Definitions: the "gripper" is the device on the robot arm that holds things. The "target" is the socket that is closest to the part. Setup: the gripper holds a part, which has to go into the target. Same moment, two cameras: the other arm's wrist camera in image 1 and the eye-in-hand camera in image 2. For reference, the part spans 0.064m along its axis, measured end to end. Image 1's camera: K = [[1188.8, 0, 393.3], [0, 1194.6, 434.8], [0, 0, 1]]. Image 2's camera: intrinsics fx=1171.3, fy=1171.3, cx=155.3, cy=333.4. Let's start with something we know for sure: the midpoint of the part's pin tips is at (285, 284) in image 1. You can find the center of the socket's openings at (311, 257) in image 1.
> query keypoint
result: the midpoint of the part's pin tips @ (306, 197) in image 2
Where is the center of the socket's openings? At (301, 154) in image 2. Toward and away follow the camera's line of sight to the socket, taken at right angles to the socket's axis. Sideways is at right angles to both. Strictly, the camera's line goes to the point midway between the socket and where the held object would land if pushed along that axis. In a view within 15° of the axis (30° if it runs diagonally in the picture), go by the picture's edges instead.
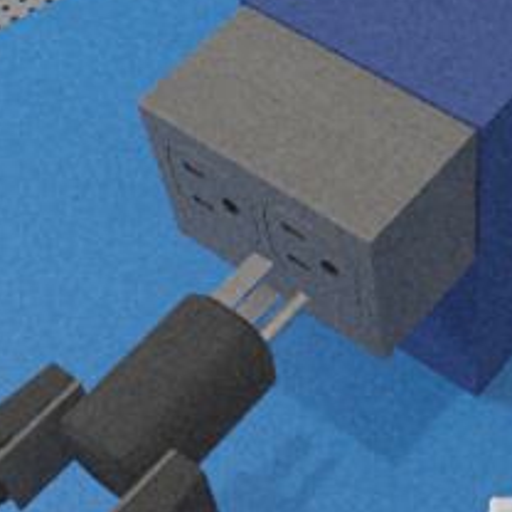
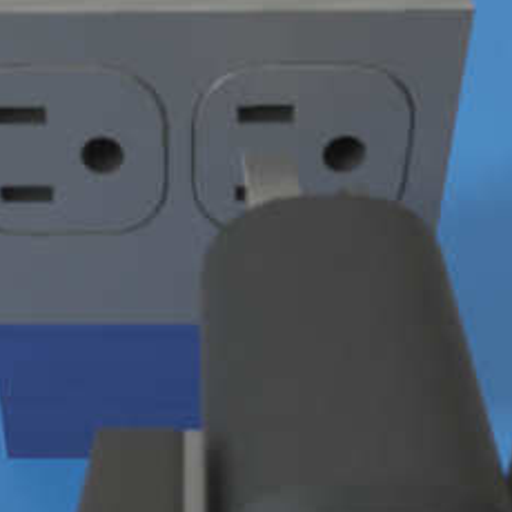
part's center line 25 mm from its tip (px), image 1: (217, 354)
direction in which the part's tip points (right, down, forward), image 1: [0.61, -0.71, 0.35]
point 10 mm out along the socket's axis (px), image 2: (306, 196)
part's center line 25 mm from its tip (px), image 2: (323, 320)
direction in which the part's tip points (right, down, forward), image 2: [0.02, -0.65, 0.76]
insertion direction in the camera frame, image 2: [0.02, -0.66, 0.75]
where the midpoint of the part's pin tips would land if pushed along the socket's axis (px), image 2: (300, 154)
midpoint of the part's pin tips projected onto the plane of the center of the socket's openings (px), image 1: (311, 257)

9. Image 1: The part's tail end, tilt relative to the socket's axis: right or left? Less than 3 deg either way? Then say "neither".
neither

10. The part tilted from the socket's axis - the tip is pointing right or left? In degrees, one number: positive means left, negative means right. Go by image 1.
0

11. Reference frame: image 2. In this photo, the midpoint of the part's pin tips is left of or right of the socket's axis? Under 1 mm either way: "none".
none

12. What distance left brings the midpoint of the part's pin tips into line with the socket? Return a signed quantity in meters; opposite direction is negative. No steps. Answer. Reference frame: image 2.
-0.0001
